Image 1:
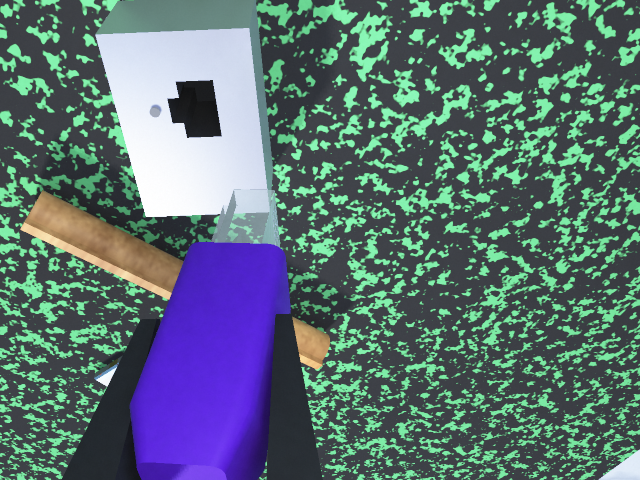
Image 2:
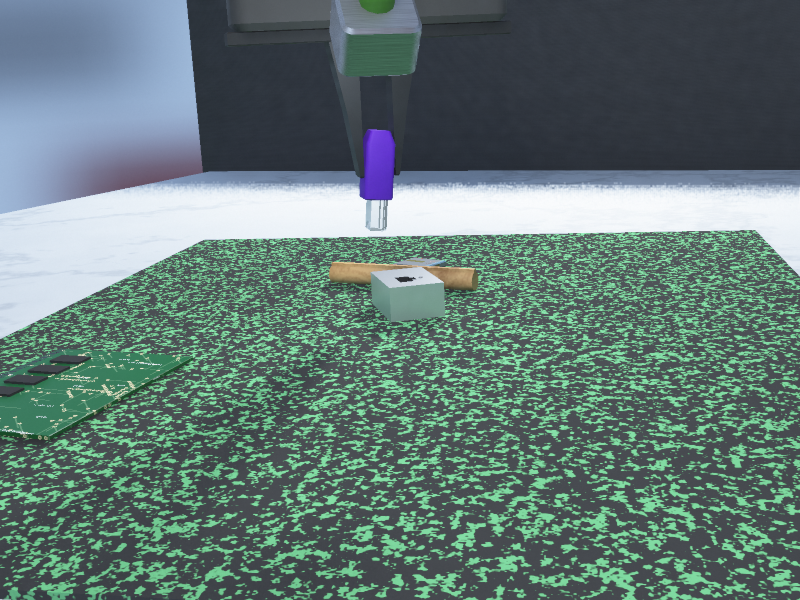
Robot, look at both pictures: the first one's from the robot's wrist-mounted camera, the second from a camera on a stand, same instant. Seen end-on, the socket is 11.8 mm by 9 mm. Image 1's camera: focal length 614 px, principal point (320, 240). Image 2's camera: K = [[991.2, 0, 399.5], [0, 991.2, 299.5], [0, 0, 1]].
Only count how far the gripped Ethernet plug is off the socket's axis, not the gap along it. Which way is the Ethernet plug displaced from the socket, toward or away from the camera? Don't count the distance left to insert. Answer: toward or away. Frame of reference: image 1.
away

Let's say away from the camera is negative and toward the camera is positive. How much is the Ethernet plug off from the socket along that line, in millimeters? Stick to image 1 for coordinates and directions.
-3.5 mm

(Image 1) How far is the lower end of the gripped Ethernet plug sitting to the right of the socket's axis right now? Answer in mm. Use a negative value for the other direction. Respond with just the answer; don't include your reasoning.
13.4

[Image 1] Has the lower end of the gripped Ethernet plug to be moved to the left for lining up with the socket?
yes

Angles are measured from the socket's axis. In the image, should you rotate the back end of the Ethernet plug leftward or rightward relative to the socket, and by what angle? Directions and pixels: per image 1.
Rightward, 6°

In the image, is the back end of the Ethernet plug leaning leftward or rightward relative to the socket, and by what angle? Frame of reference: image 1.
Leftward, 6°
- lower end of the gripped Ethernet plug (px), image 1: (258, 217)
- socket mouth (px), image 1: (199, 109)
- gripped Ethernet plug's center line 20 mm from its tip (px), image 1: (235, 304)
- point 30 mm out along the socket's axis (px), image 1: (173, 205)
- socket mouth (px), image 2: (404, 279)
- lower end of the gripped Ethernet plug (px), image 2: (374, 229)
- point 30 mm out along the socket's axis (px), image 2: (401, 218)
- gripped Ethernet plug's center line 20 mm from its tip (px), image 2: (376, 188)
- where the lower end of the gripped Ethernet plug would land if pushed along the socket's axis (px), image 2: (377, 278)
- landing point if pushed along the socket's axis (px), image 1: (265, 139)
